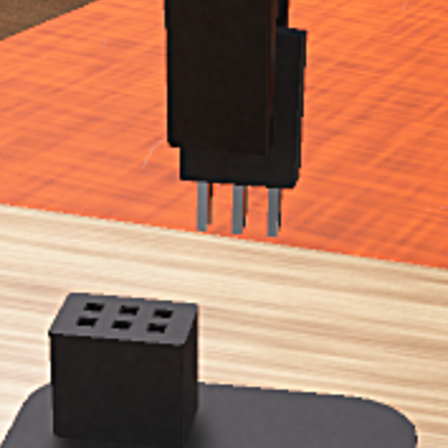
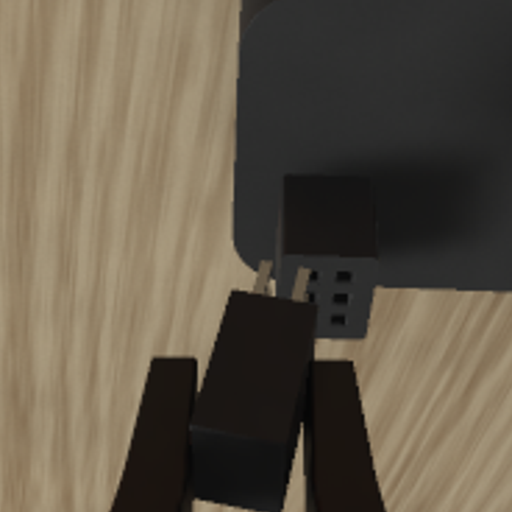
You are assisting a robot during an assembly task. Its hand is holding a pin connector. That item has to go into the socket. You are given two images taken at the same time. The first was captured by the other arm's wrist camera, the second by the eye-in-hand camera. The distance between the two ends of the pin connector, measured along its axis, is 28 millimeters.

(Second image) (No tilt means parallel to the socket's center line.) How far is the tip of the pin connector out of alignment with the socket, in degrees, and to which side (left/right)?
11 degrees, right
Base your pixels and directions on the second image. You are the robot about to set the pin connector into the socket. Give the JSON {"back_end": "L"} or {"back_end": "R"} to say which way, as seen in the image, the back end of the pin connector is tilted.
{"back_end": "L"}
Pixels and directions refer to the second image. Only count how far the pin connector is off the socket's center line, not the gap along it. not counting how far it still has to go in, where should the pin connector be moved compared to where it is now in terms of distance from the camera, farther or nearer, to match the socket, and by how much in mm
farther, 16.1 mm
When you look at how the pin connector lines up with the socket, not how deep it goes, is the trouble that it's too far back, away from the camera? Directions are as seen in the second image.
No
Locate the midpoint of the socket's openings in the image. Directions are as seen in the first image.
[125, 317]
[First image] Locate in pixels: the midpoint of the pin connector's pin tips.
[239, 230]
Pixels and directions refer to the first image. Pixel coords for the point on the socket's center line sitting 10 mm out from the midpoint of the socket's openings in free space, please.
[123, 253]
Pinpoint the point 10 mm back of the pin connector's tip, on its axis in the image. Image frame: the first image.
[241, 160]
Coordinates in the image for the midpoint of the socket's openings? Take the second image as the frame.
[325, 299]
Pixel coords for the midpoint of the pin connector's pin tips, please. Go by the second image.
[284, 293]
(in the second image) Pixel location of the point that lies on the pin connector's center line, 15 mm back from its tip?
[260, 383]
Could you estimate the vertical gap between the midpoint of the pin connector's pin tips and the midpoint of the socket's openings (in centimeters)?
1.22
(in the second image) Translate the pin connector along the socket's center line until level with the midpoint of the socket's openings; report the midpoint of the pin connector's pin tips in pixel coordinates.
[284, 227]
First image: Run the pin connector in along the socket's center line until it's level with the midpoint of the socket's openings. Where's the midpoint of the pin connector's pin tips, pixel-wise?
[237, 307]
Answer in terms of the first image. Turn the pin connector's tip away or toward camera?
away
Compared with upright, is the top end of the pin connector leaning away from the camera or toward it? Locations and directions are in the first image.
away
